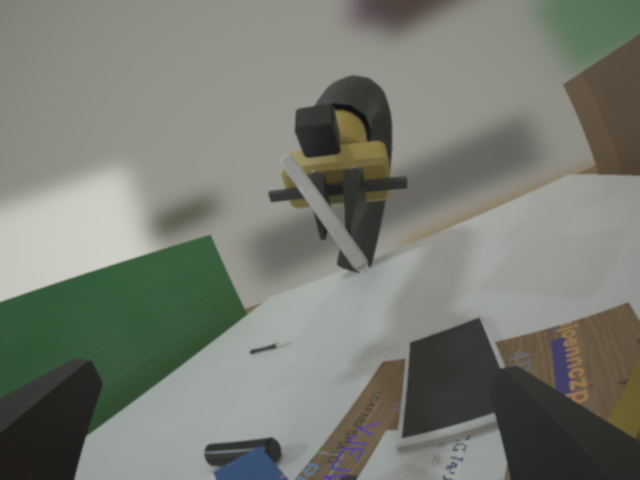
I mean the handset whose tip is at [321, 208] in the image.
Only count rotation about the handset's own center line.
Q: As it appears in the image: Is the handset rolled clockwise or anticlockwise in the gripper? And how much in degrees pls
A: Anticlockwise, 31°

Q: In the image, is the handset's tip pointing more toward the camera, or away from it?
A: Toward
